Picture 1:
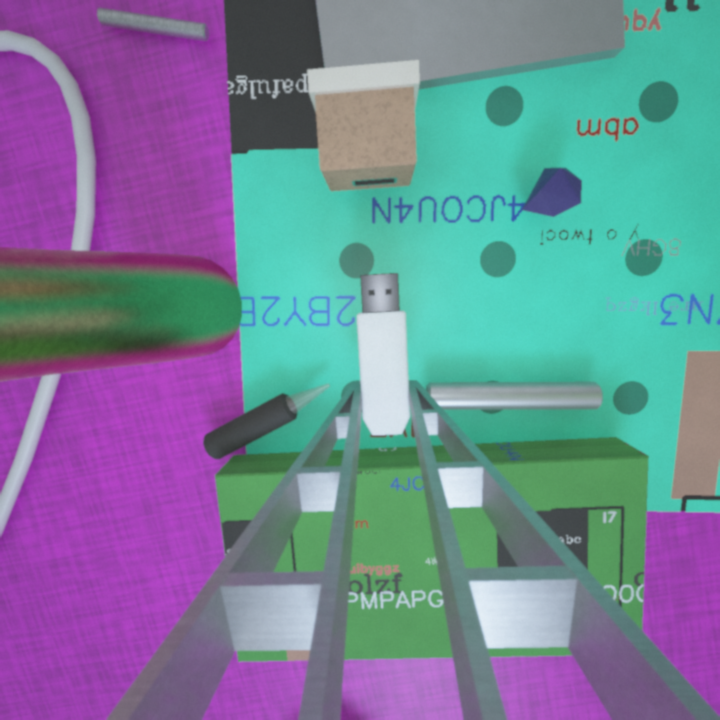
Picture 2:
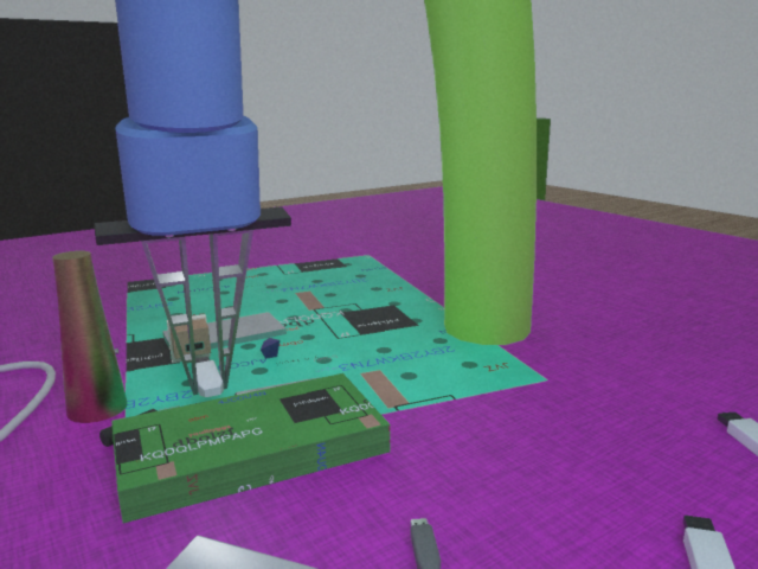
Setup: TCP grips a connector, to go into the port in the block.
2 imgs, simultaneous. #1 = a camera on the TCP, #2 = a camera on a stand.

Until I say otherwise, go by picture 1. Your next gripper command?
It's lined up and straight, so guide it straight in.
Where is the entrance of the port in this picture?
(374, 181)
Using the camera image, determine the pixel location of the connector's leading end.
(379, 274)
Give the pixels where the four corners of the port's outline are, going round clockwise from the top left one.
(354, 181), (394, 178), (394, 182), (355, 185)
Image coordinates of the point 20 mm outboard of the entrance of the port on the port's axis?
(377, 248)
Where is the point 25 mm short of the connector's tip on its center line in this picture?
(383, 351)
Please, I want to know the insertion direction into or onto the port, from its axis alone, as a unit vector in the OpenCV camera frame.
[-0.06, -0.99, -0.14]
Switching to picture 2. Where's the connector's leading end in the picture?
(200, 360)
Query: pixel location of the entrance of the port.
(194, 346)
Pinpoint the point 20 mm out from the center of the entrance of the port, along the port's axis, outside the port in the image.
(198, 356)
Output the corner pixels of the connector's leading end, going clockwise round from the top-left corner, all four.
(191, 359), (208, 356), (209, 362), (192, 365)
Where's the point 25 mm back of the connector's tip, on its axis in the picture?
(206, 374)
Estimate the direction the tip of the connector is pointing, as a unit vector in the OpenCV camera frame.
[-0.40, -0.28, 0.87]
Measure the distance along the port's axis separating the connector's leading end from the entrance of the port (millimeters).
28.0
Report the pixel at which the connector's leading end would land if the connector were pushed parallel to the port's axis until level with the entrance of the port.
(194, 346)
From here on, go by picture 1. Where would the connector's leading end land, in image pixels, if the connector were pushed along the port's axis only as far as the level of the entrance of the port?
(374, 181)
